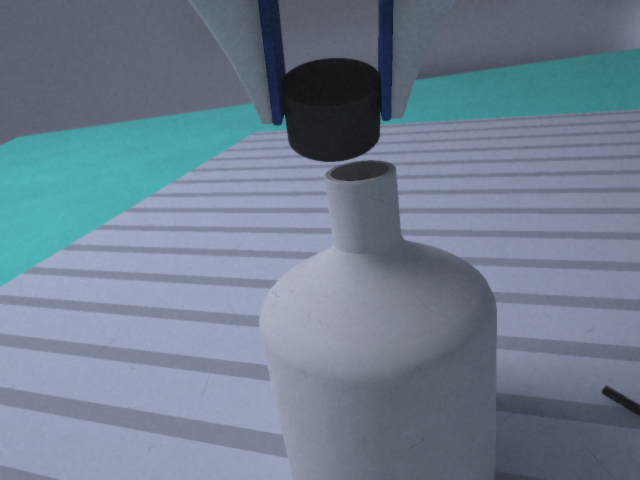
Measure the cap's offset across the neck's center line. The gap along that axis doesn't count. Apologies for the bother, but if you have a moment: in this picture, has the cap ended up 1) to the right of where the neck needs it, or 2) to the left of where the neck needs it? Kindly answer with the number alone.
2

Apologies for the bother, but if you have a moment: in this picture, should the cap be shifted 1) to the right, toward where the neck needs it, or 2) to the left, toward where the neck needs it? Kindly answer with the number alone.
1

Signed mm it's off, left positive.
4.6 mm

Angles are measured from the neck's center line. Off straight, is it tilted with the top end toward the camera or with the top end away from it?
Top toward

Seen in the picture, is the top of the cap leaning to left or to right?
right

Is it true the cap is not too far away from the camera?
No

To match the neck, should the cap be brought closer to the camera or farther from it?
Closer
